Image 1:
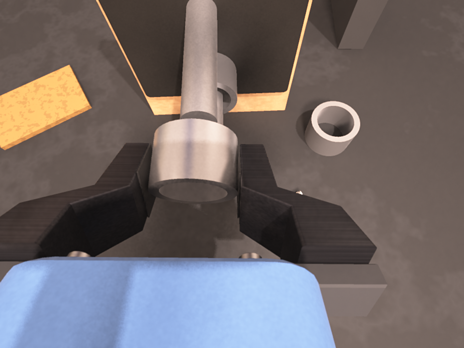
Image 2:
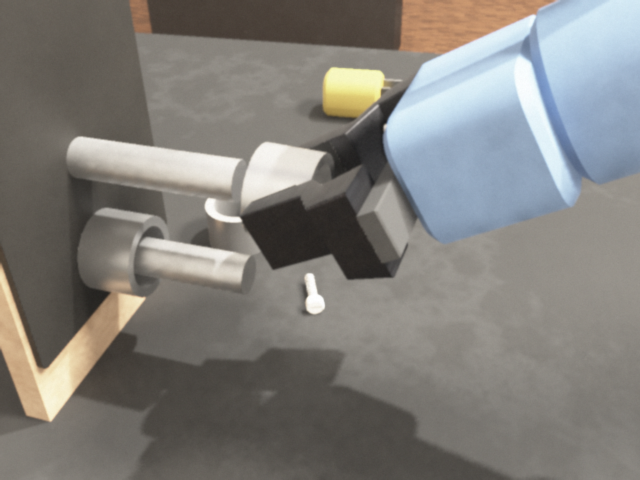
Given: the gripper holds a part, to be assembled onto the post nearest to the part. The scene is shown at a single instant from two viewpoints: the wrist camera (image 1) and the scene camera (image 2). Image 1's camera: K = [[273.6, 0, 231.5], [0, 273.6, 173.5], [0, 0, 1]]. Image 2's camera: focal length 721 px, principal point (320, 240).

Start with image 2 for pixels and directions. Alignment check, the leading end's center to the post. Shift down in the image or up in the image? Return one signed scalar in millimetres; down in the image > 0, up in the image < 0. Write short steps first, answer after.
Leading end at (259, 189), post at (239, 181)
Gap along the axis ≈ 7.2 mm
Pushed straight on, it lands at (239, 186)
Its miss has a component of 5.0 px down in the image
Scale that way ≈ 3.02 px/mm
Offset = 5.0 / 3.02 = 1.7 mm
Answer: -1.7
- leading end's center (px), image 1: (196, 140)
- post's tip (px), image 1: (198, 121)
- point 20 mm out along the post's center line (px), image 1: (197, 169)
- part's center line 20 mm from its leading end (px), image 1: (193, 190)
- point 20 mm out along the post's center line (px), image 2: (296, 190)
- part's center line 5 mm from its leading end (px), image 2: (273, 192)
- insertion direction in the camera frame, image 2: [-0.96, -0.16, 0.25]
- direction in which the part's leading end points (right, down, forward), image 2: [-0.95, -0.20, 0.26]
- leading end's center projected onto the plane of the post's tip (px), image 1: (197, 123)

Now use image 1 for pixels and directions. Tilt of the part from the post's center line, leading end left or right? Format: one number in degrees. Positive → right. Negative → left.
1
